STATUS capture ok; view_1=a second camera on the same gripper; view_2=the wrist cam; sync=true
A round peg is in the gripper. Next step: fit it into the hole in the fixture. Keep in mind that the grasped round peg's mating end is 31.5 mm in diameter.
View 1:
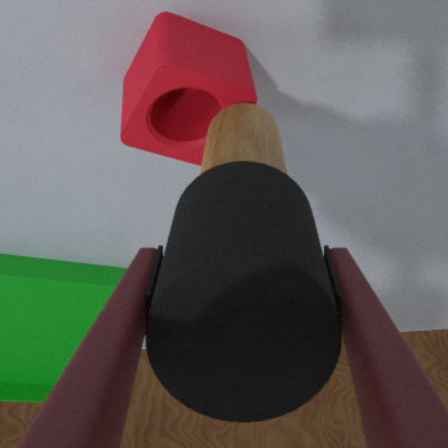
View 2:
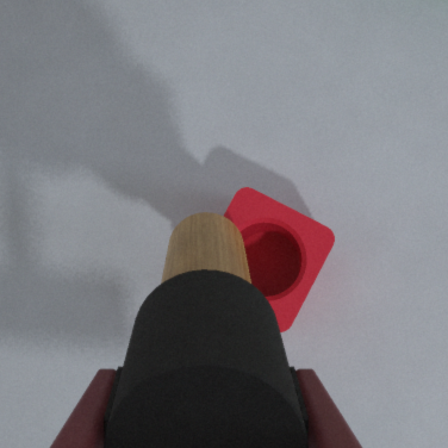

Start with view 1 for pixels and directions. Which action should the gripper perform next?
Tilt the round peg's rear end 5 deg to the right and 25 deg further from the camera, pivoting on its leading end. Move the round peg 23.5 mm to the left and 6.2 mm nearer to the camera. Then guide it straight in.
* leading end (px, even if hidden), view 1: (243, 136)
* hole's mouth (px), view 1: (186, 118)
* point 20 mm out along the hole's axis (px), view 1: (189, 151)
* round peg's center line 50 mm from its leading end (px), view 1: (243, 185)
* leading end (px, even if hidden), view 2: (206, 247)
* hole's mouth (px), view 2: (264, 258)
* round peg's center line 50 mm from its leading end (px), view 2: (206, 296)
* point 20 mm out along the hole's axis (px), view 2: (262, 255)
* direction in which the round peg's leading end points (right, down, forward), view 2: [0.00, -0.23, 0.97]
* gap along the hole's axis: 9.7 mm
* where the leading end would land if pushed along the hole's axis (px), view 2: (209, 248)
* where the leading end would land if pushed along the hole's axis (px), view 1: (240, 121)
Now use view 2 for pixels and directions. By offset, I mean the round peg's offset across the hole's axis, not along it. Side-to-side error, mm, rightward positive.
-23.9 mm
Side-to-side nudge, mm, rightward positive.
23.9 mm
